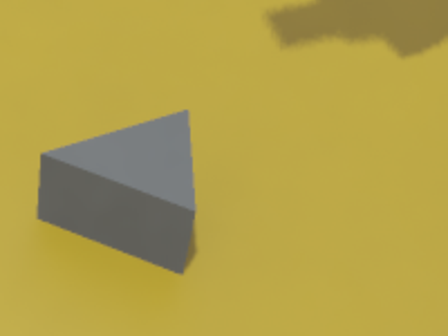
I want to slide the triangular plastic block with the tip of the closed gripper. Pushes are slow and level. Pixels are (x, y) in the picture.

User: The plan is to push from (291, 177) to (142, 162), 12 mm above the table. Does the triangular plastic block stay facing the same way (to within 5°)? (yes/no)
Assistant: no
